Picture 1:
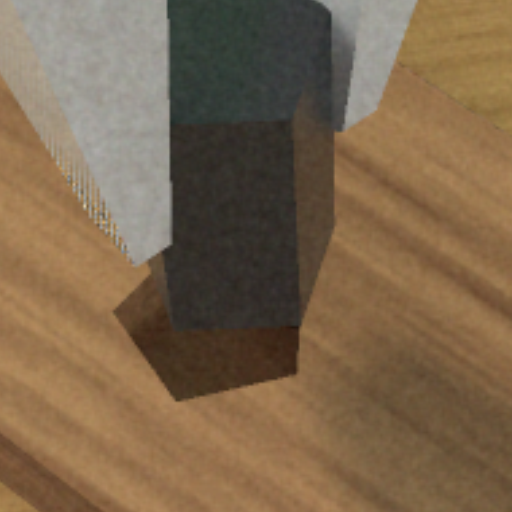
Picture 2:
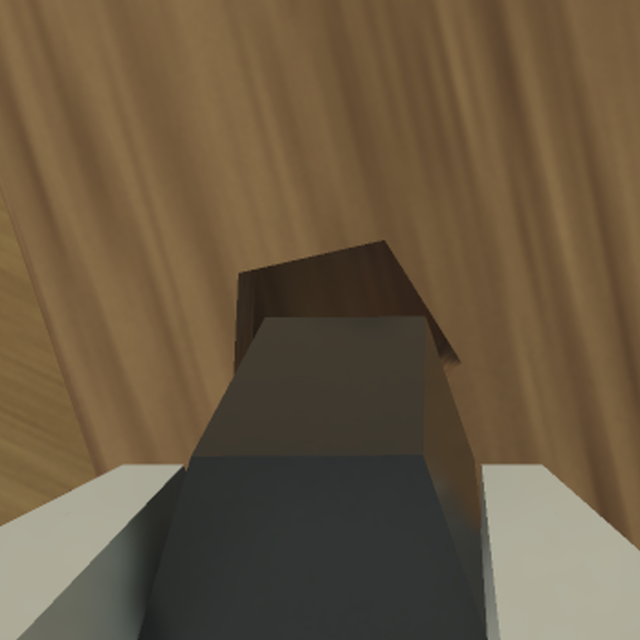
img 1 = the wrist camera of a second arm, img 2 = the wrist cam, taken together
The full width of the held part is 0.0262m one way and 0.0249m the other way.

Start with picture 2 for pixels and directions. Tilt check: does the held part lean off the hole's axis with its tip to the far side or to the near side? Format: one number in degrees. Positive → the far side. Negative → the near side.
2.4
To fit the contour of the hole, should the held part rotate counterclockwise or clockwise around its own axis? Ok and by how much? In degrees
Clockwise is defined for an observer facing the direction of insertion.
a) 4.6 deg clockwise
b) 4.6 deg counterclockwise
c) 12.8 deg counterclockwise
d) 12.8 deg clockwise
c
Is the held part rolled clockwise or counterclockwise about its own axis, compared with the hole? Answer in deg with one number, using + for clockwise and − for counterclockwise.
12.8
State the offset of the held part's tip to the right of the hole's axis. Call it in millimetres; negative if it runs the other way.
2.6
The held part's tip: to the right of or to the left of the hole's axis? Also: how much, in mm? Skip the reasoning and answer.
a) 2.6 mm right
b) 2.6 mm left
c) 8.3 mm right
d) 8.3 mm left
a
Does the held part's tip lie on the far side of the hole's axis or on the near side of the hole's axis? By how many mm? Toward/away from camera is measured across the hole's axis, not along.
Far side, 1.8 mm
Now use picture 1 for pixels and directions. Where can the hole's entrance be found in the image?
(216, 317)
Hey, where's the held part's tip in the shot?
(235, 256)
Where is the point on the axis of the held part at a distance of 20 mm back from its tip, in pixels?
(226, 158)
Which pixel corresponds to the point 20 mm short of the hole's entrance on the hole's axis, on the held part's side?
(210, 234)
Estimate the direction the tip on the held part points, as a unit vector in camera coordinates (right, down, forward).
[0.01, 0.43, 0.90]
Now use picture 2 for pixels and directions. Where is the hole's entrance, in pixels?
(336, 352)
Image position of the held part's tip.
(347, 421)
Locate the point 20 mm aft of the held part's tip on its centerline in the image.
(332, 495)
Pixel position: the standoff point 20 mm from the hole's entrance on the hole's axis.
(322, 415)
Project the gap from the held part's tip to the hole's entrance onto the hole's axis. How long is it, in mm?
15.8 mm
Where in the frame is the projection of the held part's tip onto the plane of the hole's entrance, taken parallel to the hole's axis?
(356, 372)
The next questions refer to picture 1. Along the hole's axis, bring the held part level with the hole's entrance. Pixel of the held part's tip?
(239, 320)
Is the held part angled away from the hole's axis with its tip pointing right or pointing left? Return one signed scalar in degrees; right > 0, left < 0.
1.5
